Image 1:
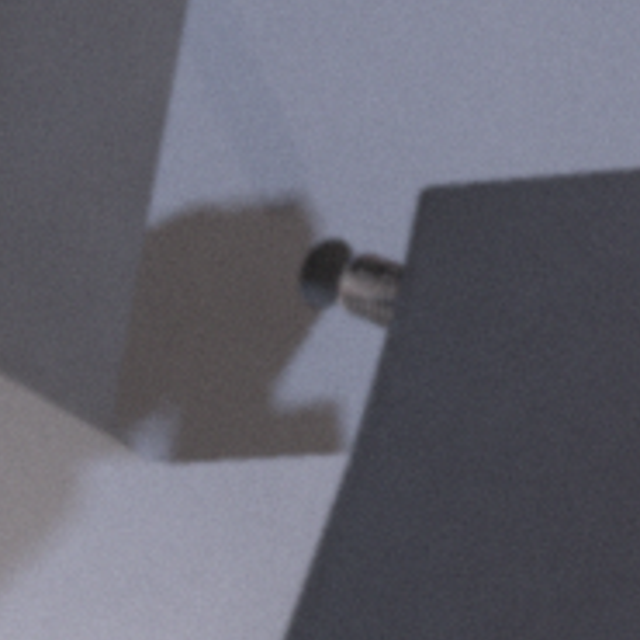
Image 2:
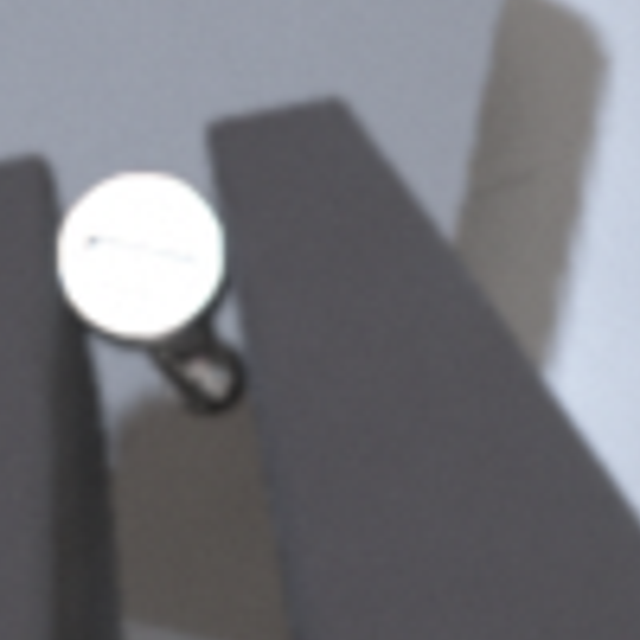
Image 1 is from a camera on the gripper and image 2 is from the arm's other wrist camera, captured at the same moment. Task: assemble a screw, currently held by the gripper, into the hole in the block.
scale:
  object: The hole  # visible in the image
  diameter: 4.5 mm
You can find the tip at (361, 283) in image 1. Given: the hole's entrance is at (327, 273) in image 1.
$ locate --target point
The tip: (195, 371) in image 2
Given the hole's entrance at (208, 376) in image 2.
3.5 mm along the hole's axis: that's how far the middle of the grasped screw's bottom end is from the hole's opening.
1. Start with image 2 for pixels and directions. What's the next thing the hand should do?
Move the screw 0.5 mm to the right. Then slide it straight in.
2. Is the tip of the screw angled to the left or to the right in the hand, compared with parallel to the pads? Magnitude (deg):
Right, 2°
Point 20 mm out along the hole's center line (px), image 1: (567, 377)
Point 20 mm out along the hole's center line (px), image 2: (185, 295)
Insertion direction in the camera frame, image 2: [0.16, 0.30, 0.94]
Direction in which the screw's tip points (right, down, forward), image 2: [0.19, 0.29, 0.94]
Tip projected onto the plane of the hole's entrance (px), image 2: (199, 383)
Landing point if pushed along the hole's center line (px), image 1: (323, 267)
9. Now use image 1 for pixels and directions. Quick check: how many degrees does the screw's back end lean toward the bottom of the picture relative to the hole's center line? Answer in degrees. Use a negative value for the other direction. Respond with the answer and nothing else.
-1
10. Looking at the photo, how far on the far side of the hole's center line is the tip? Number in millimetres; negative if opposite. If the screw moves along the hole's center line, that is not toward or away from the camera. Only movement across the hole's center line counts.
-0.6
